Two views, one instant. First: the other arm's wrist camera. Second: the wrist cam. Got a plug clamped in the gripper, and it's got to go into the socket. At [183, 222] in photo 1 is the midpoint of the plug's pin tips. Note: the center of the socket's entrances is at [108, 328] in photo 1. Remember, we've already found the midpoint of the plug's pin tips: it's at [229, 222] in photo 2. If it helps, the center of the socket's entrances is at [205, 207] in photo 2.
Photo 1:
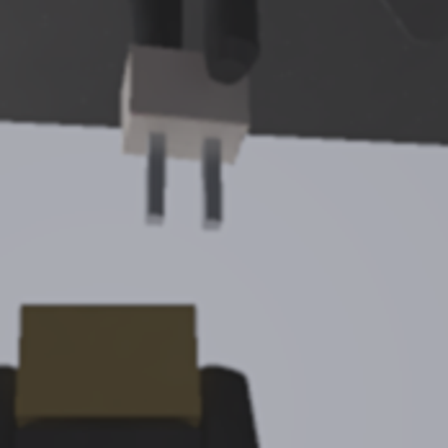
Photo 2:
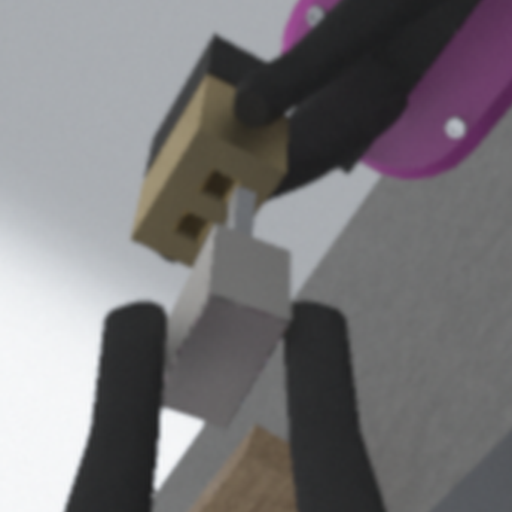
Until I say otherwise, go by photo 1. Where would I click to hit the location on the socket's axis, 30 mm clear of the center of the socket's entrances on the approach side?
[108, 141]
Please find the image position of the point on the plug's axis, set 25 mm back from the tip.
[183, 80]
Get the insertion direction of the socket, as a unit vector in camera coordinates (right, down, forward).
[0.00, 0.93, -0.38]
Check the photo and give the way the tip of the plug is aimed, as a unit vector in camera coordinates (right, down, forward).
[-0.03, 0.93, -0.38]
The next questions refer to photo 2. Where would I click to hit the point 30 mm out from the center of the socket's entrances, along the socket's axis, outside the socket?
[185, 350]
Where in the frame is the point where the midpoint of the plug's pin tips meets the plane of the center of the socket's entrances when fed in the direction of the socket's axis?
[237, 150]
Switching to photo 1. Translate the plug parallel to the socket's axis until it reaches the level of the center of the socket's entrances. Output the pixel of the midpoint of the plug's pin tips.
[188, 331]
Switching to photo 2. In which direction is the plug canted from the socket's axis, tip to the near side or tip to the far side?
Far side
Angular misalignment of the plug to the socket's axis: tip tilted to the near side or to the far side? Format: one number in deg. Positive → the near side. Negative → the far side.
-1.5
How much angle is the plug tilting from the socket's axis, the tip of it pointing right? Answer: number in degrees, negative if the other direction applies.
-0.7
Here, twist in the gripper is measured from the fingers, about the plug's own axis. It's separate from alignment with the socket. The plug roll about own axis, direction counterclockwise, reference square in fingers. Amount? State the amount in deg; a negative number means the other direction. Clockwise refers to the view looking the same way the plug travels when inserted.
-22.6
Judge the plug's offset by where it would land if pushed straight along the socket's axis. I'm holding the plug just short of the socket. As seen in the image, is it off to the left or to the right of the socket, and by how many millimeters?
To the right, 3.4 mm
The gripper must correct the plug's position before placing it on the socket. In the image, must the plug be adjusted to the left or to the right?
To the left
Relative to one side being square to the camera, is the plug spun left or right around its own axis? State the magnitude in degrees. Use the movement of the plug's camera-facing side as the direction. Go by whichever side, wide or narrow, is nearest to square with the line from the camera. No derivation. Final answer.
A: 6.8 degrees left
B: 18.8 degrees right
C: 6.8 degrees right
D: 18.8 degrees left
B
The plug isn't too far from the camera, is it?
No, it isn't.
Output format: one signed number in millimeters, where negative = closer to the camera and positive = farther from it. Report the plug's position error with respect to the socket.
-9.9
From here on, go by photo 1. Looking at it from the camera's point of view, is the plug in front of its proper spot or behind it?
behind
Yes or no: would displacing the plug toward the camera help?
Yes
